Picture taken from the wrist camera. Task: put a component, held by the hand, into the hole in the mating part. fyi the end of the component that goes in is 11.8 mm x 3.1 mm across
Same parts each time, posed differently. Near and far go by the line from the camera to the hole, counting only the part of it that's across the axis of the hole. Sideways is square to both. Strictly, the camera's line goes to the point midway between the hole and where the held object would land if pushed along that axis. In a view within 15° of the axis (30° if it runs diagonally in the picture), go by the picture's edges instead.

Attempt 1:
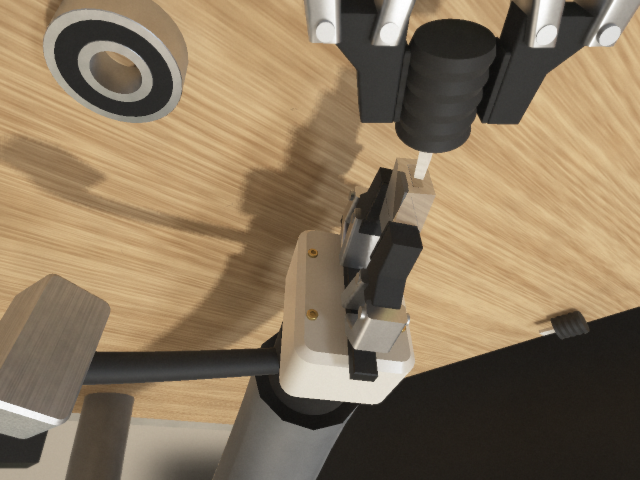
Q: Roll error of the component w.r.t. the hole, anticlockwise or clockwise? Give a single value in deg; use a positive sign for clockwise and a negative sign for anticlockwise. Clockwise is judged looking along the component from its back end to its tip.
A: +23
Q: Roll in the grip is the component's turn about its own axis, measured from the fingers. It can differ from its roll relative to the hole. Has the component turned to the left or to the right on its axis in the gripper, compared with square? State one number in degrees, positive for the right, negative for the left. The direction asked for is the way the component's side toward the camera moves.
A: -23
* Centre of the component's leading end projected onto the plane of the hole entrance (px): (419, 175)
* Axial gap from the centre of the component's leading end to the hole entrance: 2.9 mm

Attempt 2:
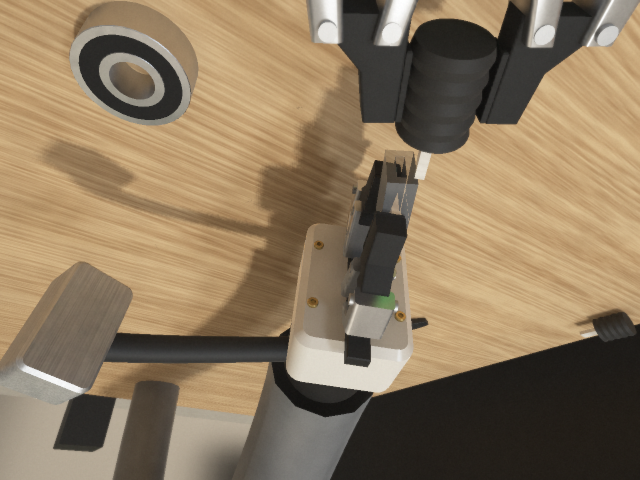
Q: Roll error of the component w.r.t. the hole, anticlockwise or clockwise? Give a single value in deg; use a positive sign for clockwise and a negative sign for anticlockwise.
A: +9
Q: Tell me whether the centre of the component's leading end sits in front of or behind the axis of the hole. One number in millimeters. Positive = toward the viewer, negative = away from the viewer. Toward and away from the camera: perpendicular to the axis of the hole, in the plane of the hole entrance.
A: +4.3
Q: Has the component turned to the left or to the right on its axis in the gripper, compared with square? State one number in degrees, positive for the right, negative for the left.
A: -14
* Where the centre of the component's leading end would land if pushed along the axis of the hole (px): (418, 177)
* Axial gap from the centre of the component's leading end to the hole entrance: 3.4 mm

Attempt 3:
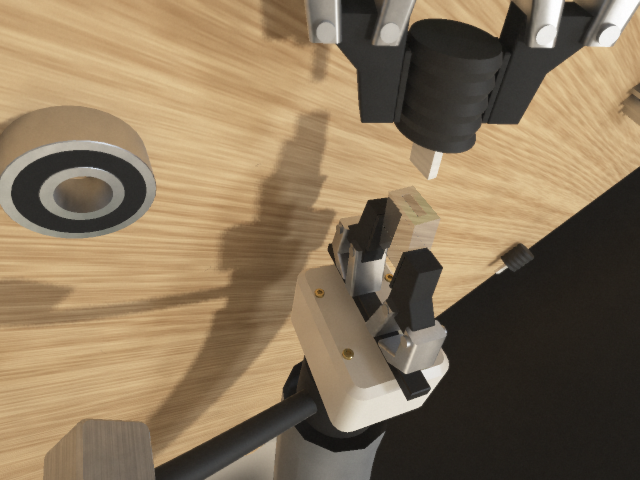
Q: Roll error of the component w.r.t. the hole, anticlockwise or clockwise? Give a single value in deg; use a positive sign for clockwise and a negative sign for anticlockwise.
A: 0
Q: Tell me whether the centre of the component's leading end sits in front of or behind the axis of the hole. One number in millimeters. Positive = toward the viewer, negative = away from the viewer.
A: -0.1
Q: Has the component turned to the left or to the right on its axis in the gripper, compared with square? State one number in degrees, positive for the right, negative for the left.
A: +21
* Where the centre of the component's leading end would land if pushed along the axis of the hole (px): (413, 204)
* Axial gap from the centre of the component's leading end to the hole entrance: 15.8 mm

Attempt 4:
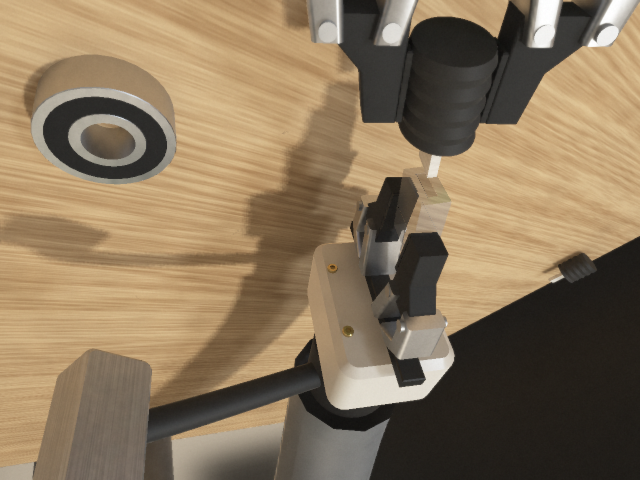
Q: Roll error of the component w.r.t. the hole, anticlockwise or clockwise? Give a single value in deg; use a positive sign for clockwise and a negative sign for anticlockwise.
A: +6
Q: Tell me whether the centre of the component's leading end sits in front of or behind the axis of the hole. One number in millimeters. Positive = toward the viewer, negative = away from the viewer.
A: -2.3
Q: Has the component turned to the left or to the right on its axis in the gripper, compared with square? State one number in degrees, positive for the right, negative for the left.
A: +4
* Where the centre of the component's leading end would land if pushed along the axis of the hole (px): (424, 179)
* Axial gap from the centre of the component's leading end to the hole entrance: 6.0 mm

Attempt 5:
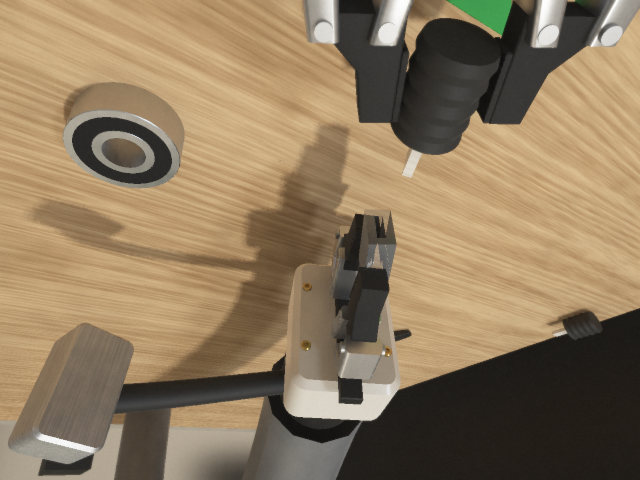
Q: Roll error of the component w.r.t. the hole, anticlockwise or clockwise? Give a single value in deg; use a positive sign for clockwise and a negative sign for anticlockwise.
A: +16
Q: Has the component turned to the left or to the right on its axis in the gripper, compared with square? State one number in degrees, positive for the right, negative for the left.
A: -16
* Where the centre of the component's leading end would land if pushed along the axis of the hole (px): (395, 227)
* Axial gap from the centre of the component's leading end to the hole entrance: 29.1 mm

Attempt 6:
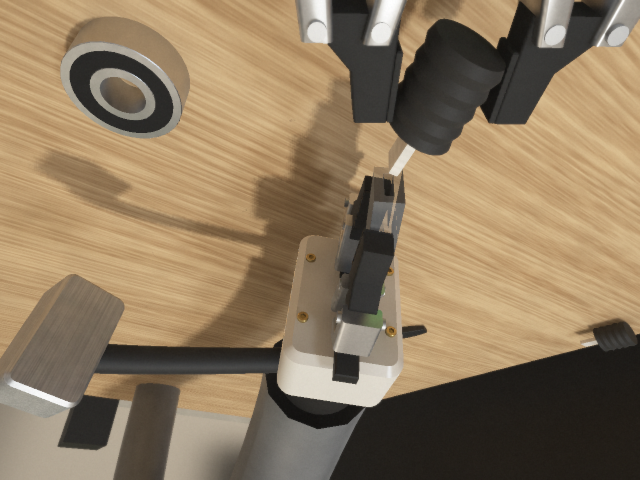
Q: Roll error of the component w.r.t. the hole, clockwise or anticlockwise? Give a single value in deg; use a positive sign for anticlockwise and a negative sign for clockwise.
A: -1
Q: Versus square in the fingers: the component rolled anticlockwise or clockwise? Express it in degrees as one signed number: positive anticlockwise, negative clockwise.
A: -7
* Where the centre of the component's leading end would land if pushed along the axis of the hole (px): (388, 184)
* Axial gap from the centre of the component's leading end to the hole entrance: 8.4 mm

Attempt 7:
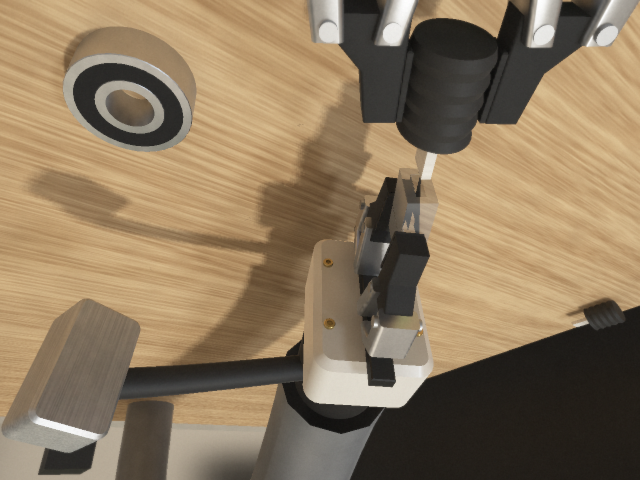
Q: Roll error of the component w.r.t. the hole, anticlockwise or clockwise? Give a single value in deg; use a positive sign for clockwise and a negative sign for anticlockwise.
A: 0
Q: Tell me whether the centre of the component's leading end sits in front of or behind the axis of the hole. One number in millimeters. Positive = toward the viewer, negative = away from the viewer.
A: 0.0
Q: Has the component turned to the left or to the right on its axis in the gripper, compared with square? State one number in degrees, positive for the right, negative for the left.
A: 0
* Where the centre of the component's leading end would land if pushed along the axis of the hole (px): (418, 185)
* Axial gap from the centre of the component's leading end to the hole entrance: 6.9 mm
